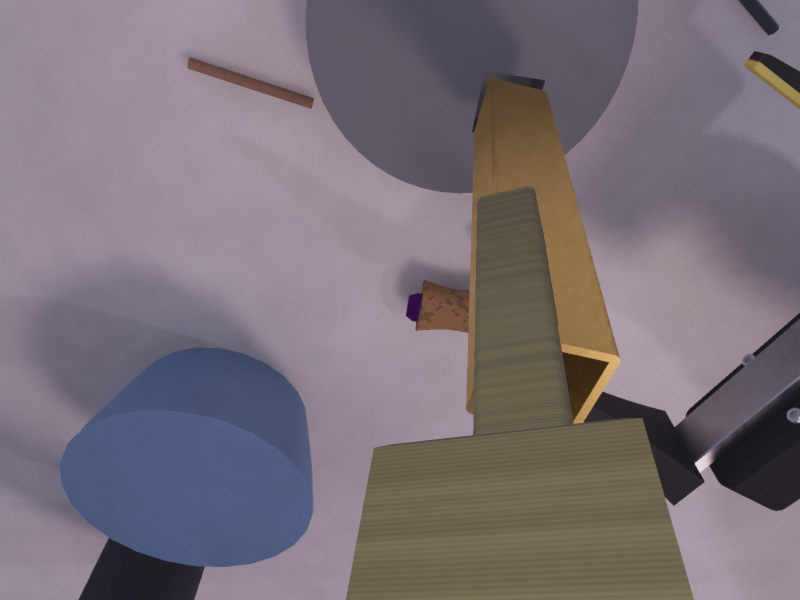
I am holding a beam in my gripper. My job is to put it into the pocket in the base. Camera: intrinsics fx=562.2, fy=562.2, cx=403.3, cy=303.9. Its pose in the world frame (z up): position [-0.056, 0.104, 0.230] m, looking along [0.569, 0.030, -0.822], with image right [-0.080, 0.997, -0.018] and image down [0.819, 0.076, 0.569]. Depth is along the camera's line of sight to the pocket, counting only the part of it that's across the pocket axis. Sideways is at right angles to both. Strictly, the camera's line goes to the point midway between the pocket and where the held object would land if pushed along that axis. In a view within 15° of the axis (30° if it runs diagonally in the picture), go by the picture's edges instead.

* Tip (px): (509, 114)
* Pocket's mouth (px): (507, 106)
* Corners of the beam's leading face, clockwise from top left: (489, 77), (548, 91), (528, 148), (473, 135)
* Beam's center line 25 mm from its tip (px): (513, 143)
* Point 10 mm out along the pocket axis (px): (511, 115)
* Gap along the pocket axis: 14 mm
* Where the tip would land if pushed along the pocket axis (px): (504, 102)
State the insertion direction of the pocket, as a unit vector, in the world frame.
[0.00, 0.00, -1.00]
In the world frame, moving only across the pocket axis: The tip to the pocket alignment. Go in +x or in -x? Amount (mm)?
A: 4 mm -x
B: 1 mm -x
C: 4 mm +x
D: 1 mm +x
D
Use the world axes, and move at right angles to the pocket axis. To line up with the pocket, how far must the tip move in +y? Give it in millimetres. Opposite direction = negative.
+1
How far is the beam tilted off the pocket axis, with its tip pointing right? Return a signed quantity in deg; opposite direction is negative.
+6
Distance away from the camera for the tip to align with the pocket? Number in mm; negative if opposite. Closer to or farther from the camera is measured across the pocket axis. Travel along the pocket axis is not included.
+2
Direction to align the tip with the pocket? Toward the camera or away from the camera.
Away
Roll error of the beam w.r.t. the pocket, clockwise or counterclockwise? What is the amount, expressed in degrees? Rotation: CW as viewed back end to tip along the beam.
3 deg clockwise
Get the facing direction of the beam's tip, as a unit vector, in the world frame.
[-0.07, 0.09, -0.99]
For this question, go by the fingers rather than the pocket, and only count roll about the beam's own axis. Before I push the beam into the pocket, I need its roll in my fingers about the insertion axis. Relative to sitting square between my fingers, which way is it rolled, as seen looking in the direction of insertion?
Clockwise
